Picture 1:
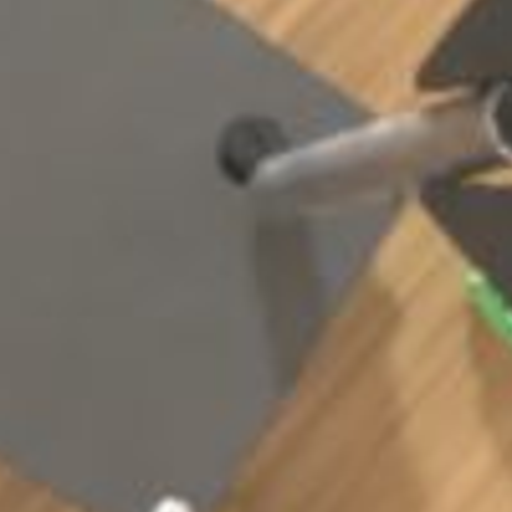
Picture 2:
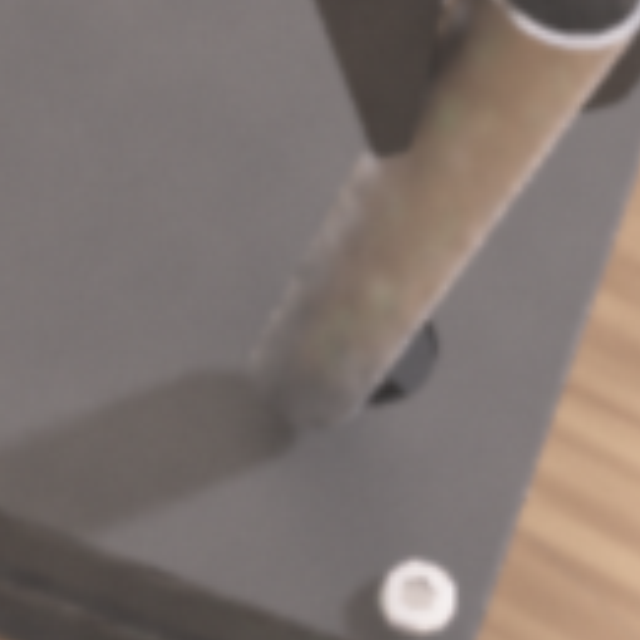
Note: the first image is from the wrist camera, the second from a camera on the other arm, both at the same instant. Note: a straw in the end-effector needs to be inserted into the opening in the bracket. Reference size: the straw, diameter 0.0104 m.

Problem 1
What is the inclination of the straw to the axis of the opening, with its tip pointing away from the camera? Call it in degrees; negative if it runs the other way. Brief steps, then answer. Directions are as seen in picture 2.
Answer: Tip at (310, 371)
50 mm back along its center line: (465, 129)
If it were straight, that would be at (351, 34)
The difference has a component of 70.3 px nearer to the camera
At about 12.48 px/mm, that's 70.3 / 12.48 = 5.6 mm
Its back end leans asin(5.6 / 50) = 6° that way, so its tip points further from the camera
=> 6
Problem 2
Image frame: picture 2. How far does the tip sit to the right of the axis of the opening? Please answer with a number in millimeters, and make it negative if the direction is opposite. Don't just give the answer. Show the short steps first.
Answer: Tip at (310, 371), opening at (370, 344)
Gap along the axis ≈ 3.8 mm
Pushed straight in, it lands at (308, 391)
Its miss has a component of 54.3 px to the left
Scale that way ≈ 11.51 px/mm
Offset = 54.3 / 11.51 = 4.7 mm
=> -4.7
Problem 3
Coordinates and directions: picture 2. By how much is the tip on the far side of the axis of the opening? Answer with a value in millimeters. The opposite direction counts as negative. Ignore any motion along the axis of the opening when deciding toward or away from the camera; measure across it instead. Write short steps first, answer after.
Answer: Picture 2: tip at (310, 371), opening at (370, 344)
Picture 1: tip at (279, 190), opening at (253, 151)
Let g be the gap along the axis, d the offset away from picture 2's camera, and s the offset to the right in picture 2
s ≈ -4.7 mm
In picture 2 it looks -3.1 mm out along the axis: 0.47 g + 0.88 d + 0.02 s = -3.1
In picture 1 it looks 3.4 mm out along the axis: 0.22 g - 0.86 d + 0.46 s = 3.4
Solving: g = 3.9 mm, d = -5.5 mm
=> -5.5
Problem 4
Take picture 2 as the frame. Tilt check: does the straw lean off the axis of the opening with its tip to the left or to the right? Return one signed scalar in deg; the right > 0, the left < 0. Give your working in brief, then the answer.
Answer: Tip at (310, 371)
50 mm back along its center line: (465, 129)
If it were straight, that would be at (351, 34)
The difference has a component of 126.5 px to the right
At about 15.16 px/mm, that's 126.5 / 15.16 = 8.3 mm
Its back end leans asin(8.3 / 50) = 10° that way, so its tip points to the left
=> -10
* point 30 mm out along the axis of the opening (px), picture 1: (300, 146)
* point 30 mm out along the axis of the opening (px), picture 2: (399, 163)
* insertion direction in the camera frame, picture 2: [0.01, 0.51, 0.86]
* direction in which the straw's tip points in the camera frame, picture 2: [-0.14, 0.38, 0.91]
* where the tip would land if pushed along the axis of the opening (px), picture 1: (273, 191)
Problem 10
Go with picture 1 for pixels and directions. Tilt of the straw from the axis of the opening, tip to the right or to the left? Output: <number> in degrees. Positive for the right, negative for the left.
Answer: -10
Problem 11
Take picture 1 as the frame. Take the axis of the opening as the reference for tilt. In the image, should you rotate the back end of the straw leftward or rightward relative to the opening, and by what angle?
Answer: Leftward, 10°
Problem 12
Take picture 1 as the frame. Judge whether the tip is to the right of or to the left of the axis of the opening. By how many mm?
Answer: 3.4 mm right
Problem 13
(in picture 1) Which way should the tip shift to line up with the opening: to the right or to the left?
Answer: left
